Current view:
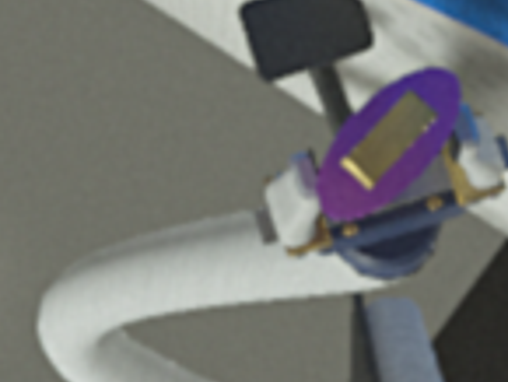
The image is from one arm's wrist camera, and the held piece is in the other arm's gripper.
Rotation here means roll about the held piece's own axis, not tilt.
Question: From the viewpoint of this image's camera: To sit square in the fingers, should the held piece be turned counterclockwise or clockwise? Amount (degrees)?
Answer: 30° clockwise
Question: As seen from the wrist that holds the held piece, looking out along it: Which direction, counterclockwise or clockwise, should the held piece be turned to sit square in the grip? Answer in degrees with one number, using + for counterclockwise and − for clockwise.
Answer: 30
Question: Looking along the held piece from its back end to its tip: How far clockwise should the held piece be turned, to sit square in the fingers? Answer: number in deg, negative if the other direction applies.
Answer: -30
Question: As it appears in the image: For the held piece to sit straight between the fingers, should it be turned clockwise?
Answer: yes
